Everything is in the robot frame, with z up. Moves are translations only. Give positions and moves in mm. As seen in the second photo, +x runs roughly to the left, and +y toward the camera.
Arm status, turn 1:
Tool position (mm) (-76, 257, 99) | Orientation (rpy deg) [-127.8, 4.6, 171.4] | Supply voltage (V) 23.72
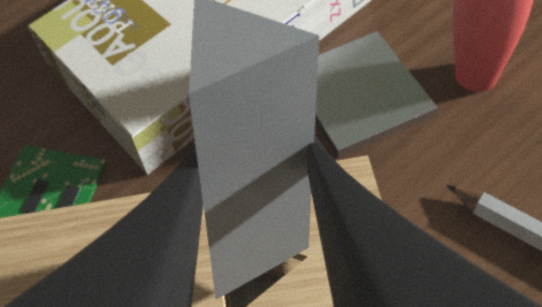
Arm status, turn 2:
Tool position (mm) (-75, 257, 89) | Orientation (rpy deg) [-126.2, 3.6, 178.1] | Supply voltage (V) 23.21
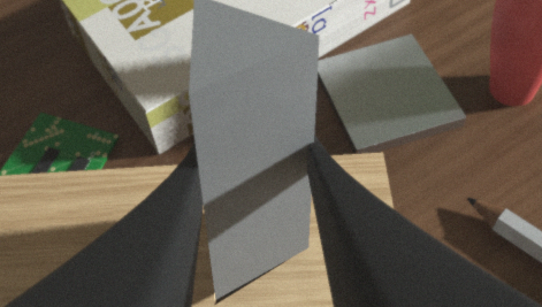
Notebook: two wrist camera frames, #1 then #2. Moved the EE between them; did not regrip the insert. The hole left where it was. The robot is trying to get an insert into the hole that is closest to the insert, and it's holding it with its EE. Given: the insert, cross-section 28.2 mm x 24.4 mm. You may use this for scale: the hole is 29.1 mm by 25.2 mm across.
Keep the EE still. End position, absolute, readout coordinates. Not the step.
(-75, 257, 89)
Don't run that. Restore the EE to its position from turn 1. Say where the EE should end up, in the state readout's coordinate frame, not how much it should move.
(-76, 257, 99)
